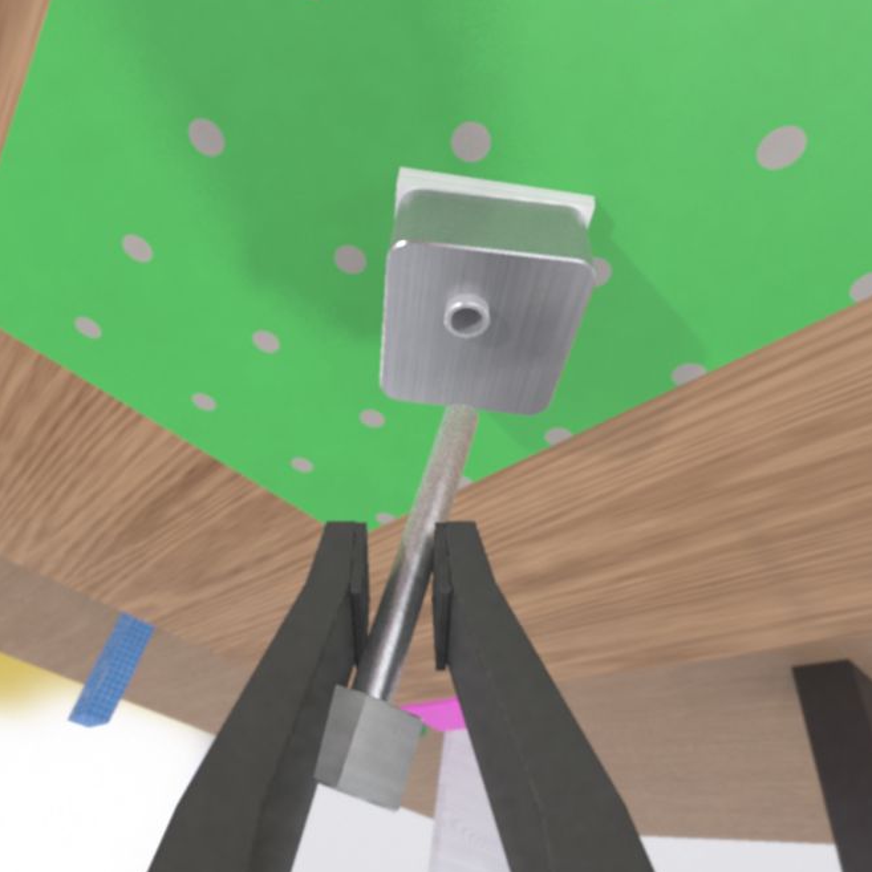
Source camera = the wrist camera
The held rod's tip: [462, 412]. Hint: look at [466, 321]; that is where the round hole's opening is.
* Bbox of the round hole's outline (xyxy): [450, 307, 483, 334]
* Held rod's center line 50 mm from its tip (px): [396, 618]
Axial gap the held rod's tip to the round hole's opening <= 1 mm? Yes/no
No
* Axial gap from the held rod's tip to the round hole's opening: 40.5 mm
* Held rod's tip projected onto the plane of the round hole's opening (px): [467, 307]
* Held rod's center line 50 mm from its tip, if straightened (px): [453, 615]
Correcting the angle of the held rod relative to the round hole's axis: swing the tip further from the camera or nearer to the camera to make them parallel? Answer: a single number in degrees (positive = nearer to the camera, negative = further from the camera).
-9
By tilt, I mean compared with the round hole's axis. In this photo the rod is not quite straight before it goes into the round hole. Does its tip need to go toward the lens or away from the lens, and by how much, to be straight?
Away from the lens, 9°
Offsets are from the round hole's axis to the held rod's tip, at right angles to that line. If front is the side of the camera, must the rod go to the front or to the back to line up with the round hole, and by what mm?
To the back, 5.0 mm.
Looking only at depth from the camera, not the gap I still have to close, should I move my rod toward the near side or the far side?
Toward the far side.
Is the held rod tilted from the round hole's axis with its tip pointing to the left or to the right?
Right
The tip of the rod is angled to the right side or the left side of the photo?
It is angled to the right side.
